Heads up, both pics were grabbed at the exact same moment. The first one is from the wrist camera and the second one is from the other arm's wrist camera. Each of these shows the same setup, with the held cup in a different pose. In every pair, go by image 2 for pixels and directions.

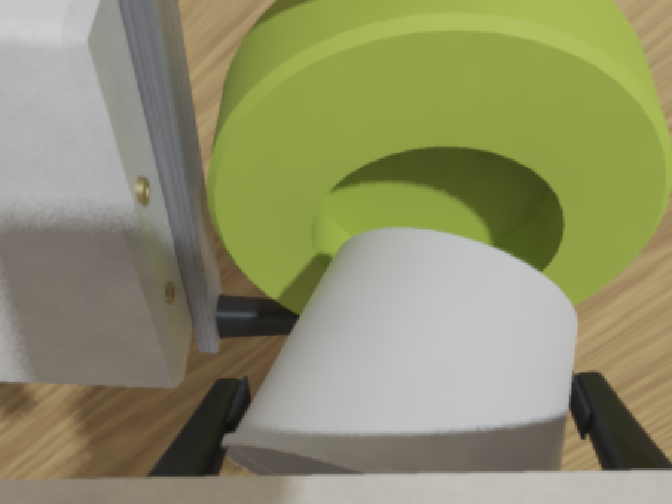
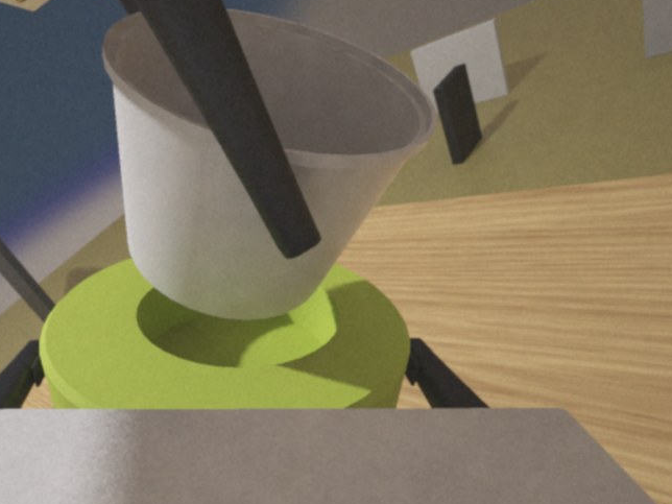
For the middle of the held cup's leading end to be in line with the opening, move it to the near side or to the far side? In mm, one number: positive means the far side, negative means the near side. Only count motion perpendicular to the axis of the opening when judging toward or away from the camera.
-2.0
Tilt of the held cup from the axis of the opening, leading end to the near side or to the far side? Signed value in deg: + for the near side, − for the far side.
-17.0
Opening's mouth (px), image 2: (236, 307)
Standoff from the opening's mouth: 18.7 mm

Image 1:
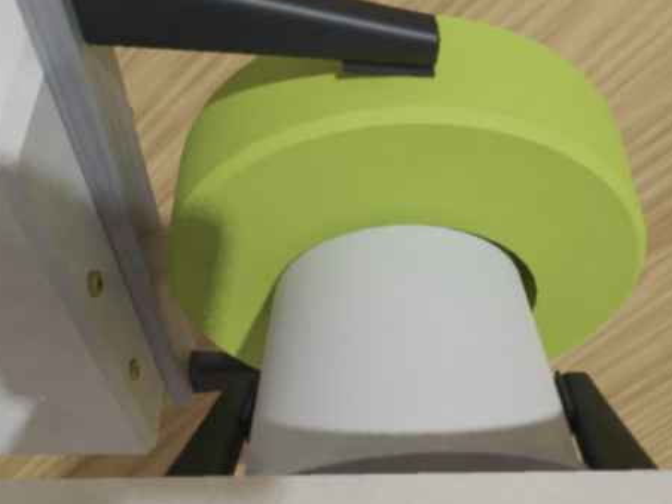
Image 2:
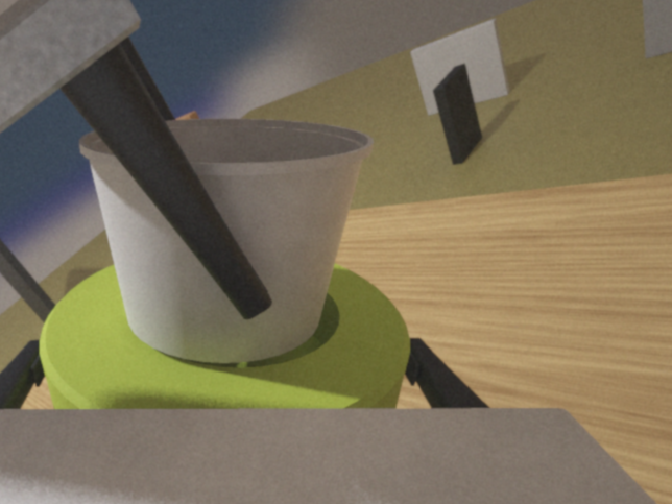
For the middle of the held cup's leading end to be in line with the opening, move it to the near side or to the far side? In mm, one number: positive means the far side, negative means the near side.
2.9
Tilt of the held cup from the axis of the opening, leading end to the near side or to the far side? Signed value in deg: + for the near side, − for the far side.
1.7
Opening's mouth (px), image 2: (236, 307)
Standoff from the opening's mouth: 1.1 mm

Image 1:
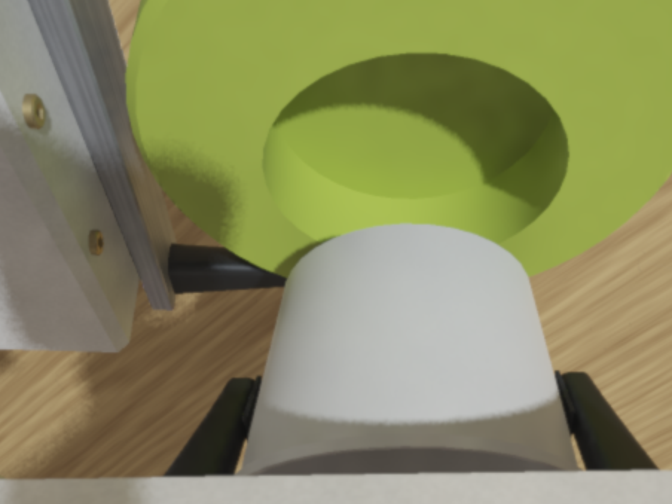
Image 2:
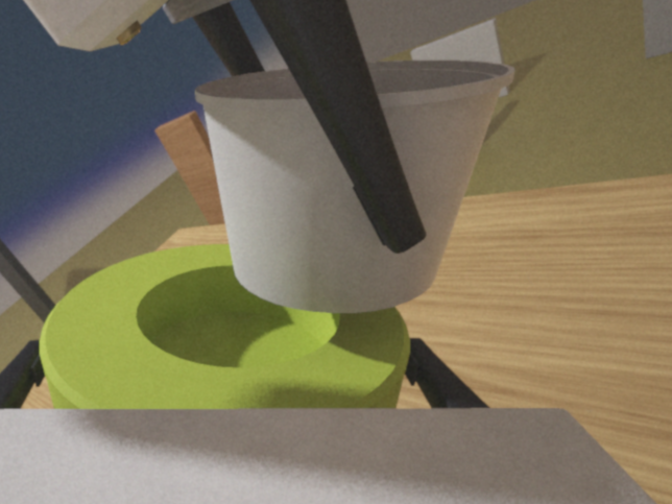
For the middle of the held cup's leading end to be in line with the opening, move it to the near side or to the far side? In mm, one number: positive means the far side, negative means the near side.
-5.9
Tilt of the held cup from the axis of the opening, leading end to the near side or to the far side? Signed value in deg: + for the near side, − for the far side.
-1.4
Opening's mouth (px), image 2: (236, 307)
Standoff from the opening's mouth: 13.0 mm
